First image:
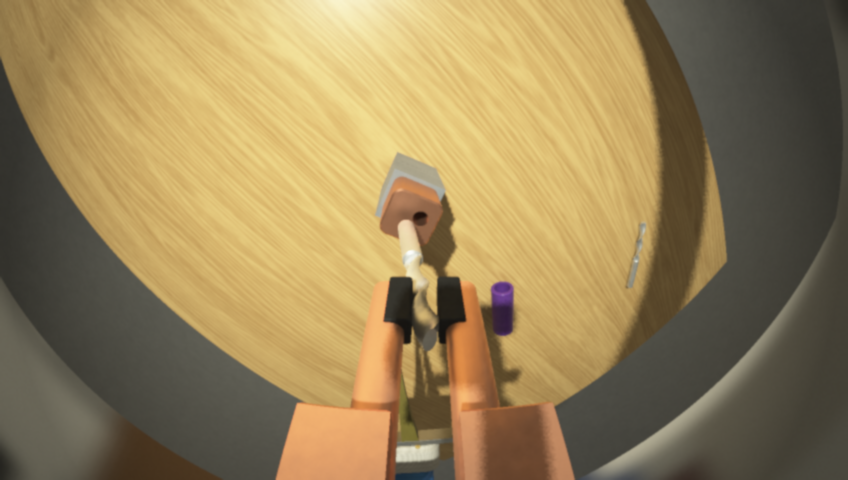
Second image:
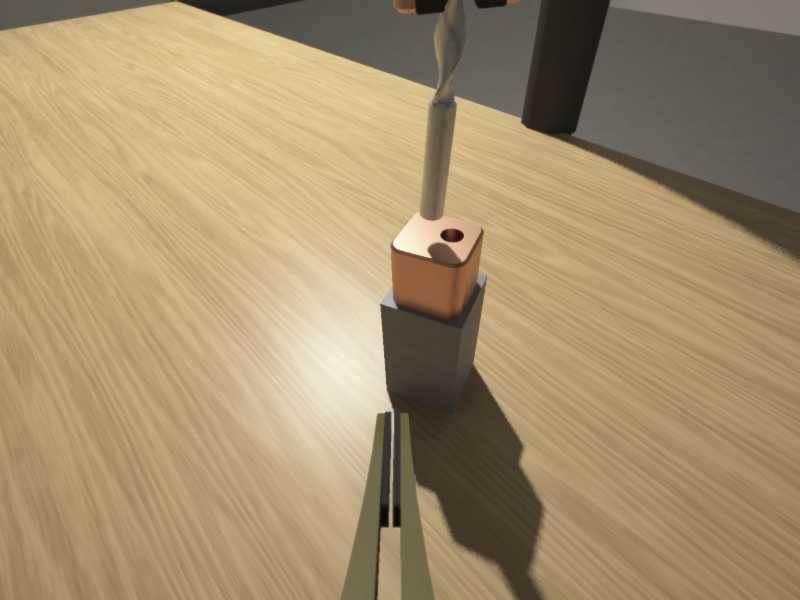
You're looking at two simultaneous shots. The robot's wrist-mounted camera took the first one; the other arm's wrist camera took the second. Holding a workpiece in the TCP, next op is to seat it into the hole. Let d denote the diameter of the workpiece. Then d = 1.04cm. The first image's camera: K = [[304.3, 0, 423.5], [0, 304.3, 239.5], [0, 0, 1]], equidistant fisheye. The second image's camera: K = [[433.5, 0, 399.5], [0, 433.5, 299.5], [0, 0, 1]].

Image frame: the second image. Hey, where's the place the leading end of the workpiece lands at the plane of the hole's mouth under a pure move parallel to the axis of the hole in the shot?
[430, 236]
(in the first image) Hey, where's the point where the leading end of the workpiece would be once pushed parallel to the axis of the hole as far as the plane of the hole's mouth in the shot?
[405, 220]
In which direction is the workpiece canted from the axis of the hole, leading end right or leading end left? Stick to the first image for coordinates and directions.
Left
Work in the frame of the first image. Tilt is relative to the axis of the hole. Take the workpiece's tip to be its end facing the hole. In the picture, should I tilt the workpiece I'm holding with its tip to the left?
No
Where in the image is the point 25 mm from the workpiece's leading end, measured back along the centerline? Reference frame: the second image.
[436, 160]
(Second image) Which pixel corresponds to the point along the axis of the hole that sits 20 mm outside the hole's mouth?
[455, 196]
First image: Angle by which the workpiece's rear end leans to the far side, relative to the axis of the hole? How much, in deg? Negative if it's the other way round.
-3
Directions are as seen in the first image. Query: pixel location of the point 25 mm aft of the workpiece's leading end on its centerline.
[409, 242]
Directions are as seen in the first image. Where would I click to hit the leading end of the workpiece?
[405, 226]
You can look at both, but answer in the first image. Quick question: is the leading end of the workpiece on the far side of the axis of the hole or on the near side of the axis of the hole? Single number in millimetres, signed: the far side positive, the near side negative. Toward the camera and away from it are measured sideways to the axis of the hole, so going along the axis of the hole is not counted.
0
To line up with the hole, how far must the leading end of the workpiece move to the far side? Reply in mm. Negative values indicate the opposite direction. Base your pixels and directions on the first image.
0
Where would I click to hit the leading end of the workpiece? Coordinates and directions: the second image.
[431, 215]
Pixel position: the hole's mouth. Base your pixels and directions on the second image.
[452, 235]
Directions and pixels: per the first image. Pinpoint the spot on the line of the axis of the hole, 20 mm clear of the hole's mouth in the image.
[422, 231]
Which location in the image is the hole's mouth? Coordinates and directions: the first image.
[420, 218]
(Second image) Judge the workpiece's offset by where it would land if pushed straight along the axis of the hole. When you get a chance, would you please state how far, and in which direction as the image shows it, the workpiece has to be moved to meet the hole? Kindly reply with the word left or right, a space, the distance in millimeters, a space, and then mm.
right 10 mm
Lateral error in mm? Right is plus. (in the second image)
-10 mm
